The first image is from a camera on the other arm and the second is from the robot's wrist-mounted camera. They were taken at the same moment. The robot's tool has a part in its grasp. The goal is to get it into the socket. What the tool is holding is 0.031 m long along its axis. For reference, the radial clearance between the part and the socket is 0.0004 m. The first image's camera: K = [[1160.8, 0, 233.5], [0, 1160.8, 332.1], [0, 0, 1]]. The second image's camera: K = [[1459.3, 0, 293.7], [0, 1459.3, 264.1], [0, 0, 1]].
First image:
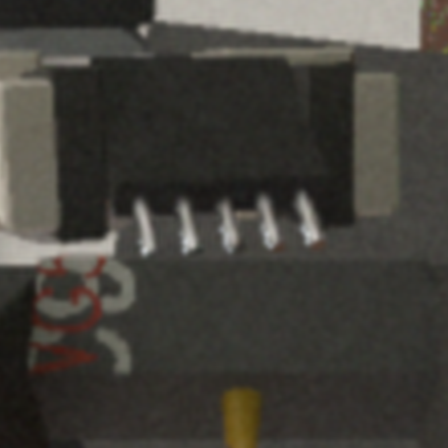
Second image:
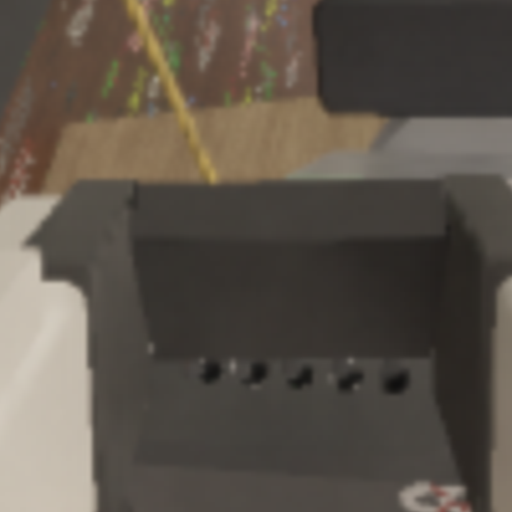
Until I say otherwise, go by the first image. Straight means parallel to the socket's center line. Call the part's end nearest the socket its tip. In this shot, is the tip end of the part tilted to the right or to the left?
It's tilted to the right.
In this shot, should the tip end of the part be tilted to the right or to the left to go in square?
It should be tilted to the left.
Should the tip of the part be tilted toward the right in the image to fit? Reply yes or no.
no
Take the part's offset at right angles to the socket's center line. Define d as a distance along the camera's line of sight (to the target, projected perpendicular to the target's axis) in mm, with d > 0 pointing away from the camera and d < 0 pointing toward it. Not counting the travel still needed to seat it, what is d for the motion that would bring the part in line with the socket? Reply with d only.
-2
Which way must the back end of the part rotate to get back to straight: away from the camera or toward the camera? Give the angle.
Toward the camera, 4°
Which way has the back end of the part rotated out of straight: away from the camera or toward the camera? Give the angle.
Away from the camera, 4°
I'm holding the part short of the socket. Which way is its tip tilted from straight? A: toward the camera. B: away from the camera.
A
